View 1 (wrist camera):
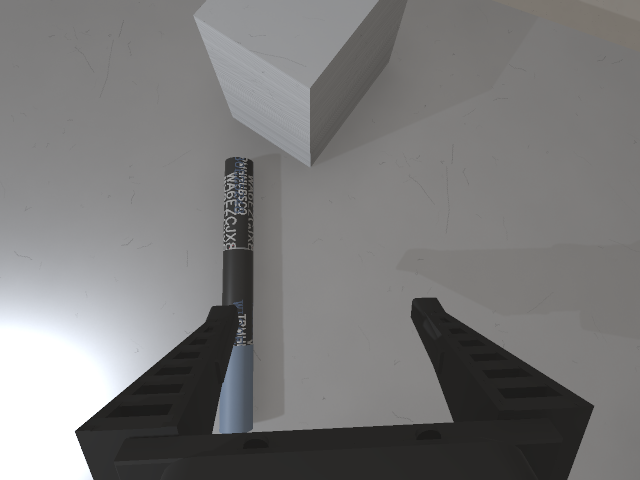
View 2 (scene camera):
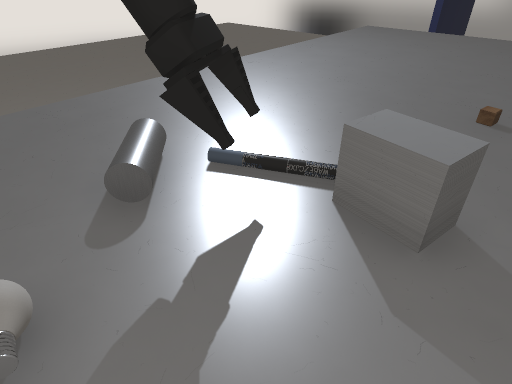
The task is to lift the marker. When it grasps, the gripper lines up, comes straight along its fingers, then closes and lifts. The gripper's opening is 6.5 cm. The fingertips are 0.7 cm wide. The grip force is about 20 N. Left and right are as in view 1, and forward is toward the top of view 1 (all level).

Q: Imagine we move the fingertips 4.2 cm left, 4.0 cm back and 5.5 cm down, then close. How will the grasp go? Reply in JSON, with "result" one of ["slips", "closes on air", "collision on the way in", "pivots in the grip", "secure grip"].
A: {"result": "secure grip"}
